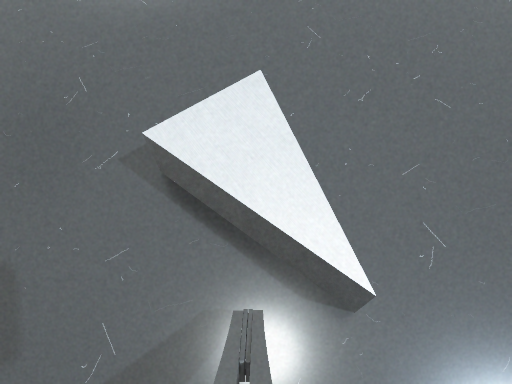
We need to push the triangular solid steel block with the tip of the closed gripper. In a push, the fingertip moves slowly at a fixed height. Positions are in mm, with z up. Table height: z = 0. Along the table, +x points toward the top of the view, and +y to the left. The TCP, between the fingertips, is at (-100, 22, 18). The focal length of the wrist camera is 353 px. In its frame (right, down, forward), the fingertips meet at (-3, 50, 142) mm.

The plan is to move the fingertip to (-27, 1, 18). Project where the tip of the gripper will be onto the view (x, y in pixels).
(291, 163)

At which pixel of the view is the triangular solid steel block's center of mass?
(251, 172)

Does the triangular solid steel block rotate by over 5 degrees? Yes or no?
Yes

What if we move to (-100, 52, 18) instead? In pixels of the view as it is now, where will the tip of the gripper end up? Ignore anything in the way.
(174, 317)
